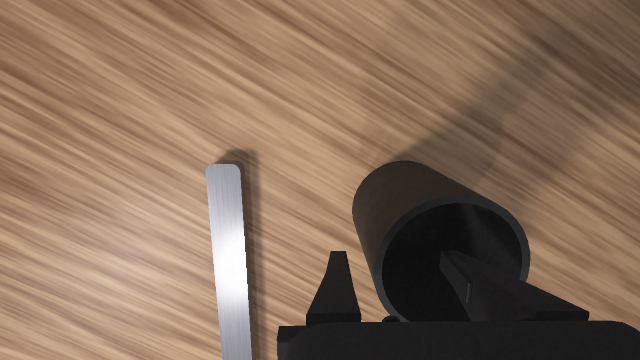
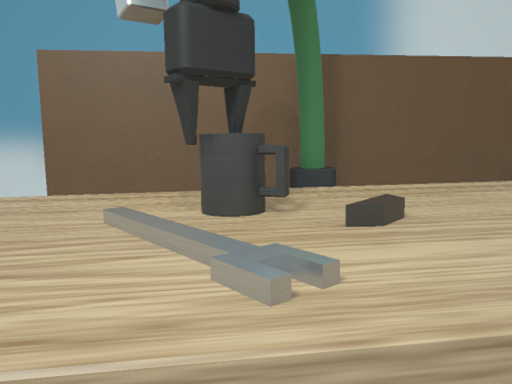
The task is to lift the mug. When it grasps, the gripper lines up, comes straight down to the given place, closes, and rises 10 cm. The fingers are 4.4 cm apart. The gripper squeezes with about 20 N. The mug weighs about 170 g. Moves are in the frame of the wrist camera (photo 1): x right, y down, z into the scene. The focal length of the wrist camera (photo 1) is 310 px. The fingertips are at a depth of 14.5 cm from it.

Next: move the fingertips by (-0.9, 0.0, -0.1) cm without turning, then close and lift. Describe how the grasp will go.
It's held firmly, and lifts cleanly.
